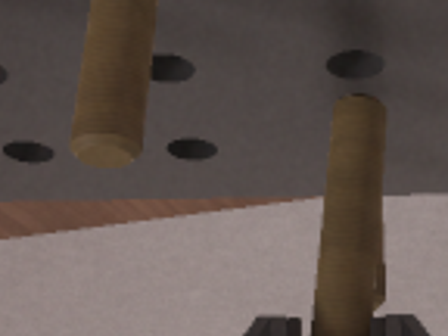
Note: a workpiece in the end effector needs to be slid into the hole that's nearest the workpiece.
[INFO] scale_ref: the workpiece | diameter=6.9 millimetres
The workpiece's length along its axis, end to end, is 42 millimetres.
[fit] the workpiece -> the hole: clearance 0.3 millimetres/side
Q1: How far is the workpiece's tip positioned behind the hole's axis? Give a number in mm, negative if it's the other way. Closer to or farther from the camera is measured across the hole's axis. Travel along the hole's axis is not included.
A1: 3.8
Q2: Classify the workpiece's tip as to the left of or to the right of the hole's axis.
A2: Right
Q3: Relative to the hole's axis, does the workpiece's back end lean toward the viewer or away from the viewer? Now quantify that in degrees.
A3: 0°
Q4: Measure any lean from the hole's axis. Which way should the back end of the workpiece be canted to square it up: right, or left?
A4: It should be canted right.
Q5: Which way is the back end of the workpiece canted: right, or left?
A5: It's canted left.
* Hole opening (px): (355, 65)
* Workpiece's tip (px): (361, 102)
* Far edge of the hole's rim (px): (355, 79)
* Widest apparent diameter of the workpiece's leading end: 40 px
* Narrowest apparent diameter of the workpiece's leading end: 18 px
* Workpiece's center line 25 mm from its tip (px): (344, 299)
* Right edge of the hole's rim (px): (384, 64)
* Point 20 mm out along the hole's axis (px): (359, 216)
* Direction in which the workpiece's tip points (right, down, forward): [0.10, -0.81, 0.57]
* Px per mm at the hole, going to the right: 7.9
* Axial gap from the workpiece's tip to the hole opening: 3.4 mm
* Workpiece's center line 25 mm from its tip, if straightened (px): (366, 300)
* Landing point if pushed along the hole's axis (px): (360, 79)
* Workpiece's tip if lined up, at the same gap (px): (355, 88)
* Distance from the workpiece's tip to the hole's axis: 3.9 mm
